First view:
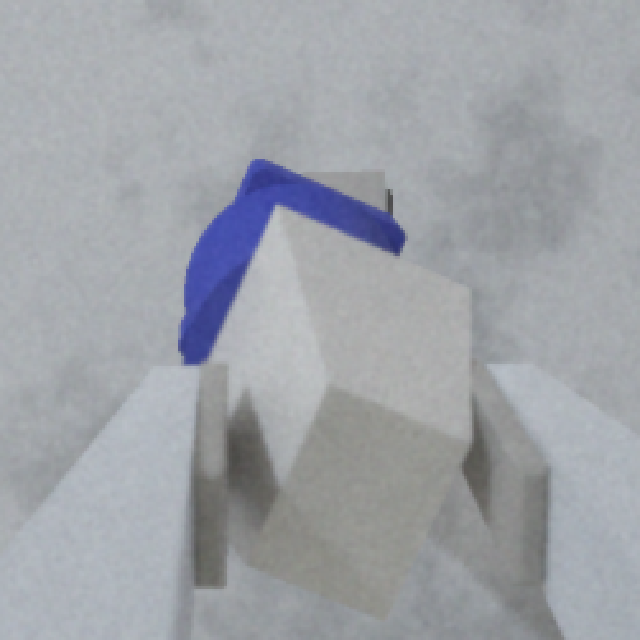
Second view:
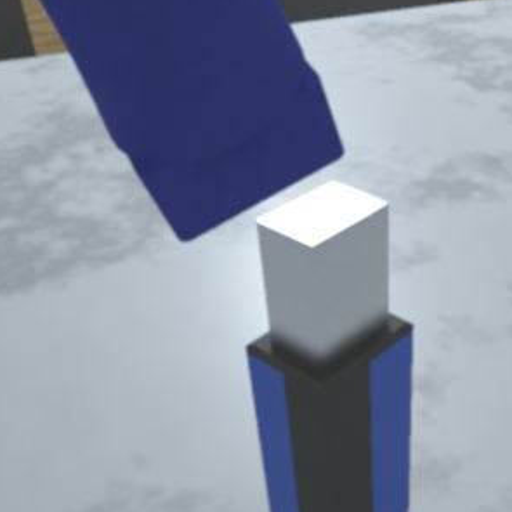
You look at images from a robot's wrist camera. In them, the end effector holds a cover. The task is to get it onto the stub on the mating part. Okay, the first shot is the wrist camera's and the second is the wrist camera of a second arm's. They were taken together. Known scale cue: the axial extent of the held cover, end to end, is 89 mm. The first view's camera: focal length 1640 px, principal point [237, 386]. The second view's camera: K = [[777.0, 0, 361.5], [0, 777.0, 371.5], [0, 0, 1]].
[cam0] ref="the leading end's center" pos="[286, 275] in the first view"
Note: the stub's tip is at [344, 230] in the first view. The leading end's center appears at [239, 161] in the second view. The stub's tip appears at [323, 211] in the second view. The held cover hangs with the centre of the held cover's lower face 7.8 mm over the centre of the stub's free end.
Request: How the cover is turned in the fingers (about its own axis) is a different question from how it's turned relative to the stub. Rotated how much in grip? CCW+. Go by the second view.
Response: -24.1°
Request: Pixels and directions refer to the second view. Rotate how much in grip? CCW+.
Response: +24.1°
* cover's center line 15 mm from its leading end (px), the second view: [192, 64]
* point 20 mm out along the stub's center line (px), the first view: [355, 192]
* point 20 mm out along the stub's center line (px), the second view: [314, 64]
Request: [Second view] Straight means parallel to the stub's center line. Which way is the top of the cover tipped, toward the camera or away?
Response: toward
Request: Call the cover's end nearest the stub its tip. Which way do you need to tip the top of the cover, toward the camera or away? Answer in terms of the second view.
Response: away
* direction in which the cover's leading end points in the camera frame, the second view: [0.24, 0.54, 0.81]
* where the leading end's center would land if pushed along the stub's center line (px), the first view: [284, 287]
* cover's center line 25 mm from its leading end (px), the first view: [299, 317]
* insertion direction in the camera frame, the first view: [0.00, 0.12, 0.99]
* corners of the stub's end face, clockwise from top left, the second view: [256, 220], [332, 181], [388, 202], [312, 245]
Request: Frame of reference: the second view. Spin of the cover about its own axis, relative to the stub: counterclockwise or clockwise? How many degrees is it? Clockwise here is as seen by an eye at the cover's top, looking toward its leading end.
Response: clockwise, 23.8 degrees
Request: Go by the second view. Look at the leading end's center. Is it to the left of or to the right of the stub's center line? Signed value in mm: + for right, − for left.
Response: -10.6
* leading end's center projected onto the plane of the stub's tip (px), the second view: [246, 214]
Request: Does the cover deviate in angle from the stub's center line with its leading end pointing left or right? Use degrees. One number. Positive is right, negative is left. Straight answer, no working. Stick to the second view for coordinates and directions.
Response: +14.6
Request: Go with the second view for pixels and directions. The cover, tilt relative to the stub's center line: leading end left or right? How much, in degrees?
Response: right, 14.6 degrees
